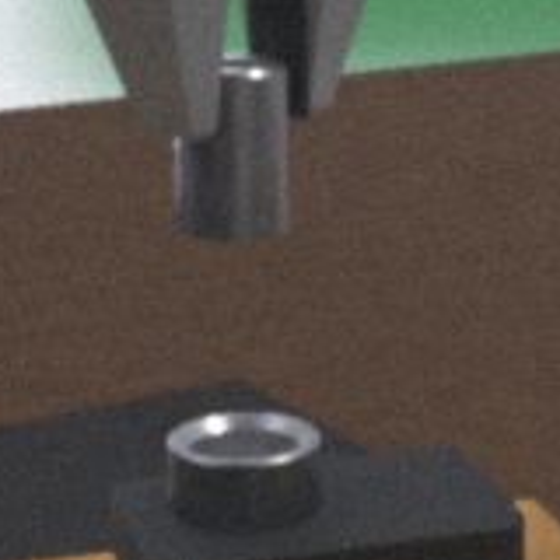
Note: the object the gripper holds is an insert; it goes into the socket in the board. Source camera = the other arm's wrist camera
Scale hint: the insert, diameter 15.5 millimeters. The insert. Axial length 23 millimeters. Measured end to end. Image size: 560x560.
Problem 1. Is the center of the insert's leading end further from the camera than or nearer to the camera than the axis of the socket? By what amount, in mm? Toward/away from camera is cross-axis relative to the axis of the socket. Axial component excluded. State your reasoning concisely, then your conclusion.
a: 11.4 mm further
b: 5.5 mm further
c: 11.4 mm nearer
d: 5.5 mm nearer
Tip at x=233, y=227, socket at x=244, y=436
Gap along the axis ≈ 36.1 mm
Pushed straight in, it lands at x=242, y=462
Its miss has a component of 26.3 px nearer to the camera
Scale that way ≈ 2.3 px/mm
Offset = 26.3 / 2.3 = 11.4 mm
Answer: c
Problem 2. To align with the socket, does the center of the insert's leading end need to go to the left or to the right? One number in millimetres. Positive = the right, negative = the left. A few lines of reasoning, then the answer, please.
Tip at x=233, y=227, socket at x=244, y=436
Gap along the axis ≈ 36.1 mm
Pushed straight in, it lands at x=242, y=462
Its miss has a component of 2.5 px to the left
Scale that way ≈ 6.66 px/mm
Offset = 2.5 / 6.66 = 0.4 mm
Answer: 0.4
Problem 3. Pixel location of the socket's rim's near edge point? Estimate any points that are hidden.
x=244, y=455
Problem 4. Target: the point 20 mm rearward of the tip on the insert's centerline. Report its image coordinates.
x=230, y=87
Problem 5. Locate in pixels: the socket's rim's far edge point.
x=243, y=418
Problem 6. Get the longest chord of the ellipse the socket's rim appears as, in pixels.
108 px
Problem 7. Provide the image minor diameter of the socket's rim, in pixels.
36 px
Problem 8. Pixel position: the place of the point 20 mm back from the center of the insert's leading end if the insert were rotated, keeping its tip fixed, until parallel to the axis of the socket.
x=228, y=87
